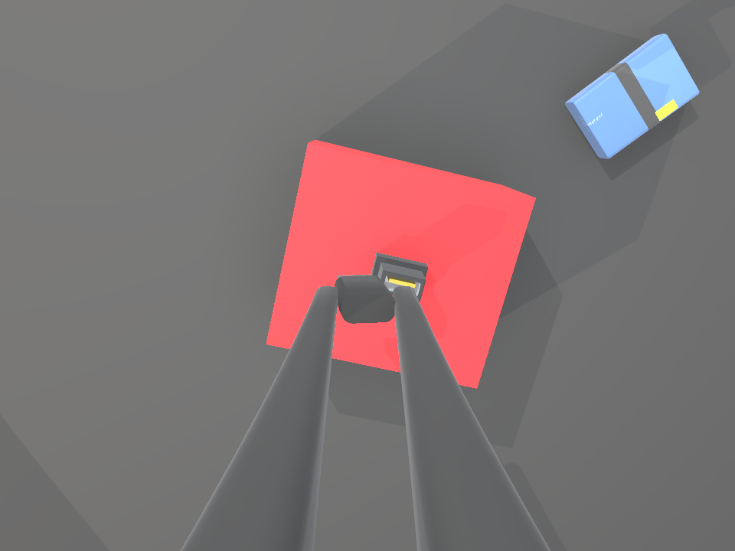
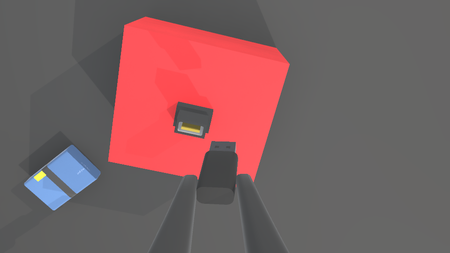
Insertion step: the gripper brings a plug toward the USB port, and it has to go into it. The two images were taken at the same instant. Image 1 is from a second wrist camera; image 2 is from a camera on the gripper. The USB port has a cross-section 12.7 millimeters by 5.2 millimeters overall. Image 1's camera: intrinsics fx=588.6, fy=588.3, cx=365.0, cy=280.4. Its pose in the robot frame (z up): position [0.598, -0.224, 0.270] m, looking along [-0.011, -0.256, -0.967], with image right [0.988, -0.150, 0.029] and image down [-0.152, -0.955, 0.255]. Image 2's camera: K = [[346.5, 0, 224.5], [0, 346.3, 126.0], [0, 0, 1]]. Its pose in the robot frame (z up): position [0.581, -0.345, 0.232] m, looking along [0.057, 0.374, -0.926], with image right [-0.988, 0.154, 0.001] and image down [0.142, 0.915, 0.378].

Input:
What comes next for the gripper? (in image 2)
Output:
Swing the plug's tail end 4 deg to the right and 5 deg toward the viewer, pivoting on its tip. Twist it 13 deg clockwise, as seen from its tail end. Move the plug 17.2 mm to the left and 2.3 mm toward the viewer. Then push it straight in.
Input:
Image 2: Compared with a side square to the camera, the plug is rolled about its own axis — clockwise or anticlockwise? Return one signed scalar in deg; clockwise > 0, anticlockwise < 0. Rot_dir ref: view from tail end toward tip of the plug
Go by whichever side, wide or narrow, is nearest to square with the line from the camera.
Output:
-9
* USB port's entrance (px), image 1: (401, 286)
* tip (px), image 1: (354, 281)
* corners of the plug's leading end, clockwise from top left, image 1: (336, 275), (372, 274), (372, 287), (336, 288)
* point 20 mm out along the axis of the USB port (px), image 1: (407, 302)
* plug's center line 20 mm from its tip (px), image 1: (361, 293)
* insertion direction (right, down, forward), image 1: [-0.03, -0.25, 0.97]
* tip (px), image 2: (223, 145)
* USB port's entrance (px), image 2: (190, 128)
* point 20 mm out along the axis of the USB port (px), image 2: (186, 145)
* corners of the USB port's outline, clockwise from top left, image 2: (179, 121), (203, 126), (201, 135), (177, 130)
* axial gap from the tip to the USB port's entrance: 10.0 mm
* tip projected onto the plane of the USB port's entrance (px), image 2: (223, 136)
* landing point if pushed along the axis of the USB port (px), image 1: (354, 274)
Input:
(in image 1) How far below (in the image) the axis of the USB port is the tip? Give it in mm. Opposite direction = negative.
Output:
-4.5
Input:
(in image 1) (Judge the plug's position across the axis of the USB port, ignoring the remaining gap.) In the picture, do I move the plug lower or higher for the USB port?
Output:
Move it lower in the picture.
